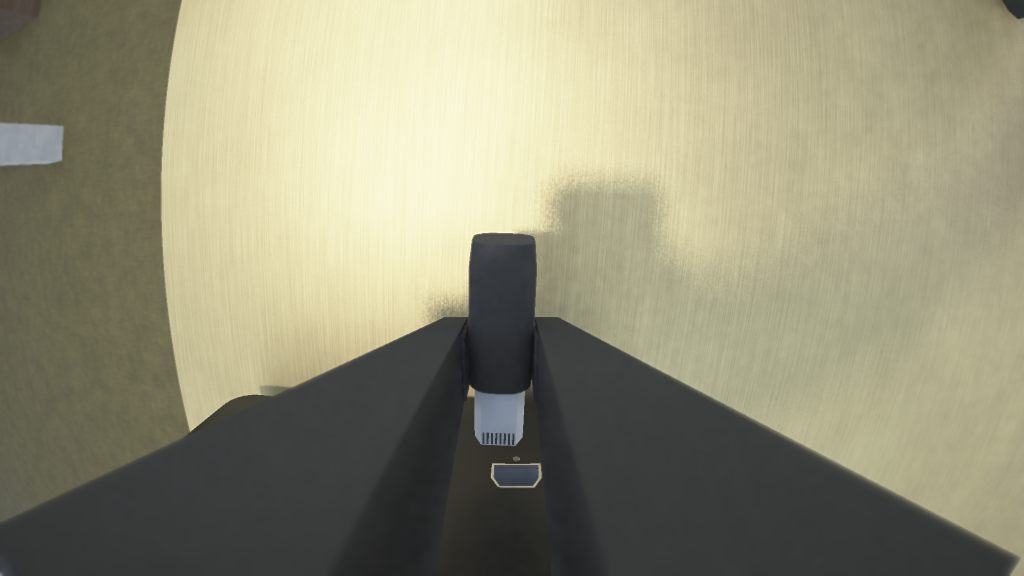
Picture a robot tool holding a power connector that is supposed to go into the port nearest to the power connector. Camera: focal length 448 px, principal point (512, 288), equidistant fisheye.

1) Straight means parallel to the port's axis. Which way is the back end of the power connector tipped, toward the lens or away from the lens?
Toward the lens
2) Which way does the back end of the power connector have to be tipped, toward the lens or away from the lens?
Away from the lens
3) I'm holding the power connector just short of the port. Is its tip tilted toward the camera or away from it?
Away from the camera.
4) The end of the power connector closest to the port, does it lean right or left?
It leans left.
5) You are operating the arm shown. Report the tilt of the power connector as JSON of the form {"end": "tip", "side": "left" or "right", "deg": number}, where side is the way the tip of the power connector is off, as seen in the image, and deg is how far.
{"end": "tip", "side": "left", "deg": 2}
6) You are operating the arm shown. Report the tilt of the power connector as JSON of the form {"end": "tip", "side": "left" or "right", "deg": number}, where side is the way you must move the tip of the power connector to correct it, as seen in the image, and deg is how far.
{"end": "tip", "side": "right", "deg": 2}
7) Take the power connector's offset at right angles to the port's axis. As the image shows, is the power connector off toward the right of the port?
No
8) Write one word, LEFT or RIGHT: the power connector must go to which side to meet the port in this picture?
RIGHT
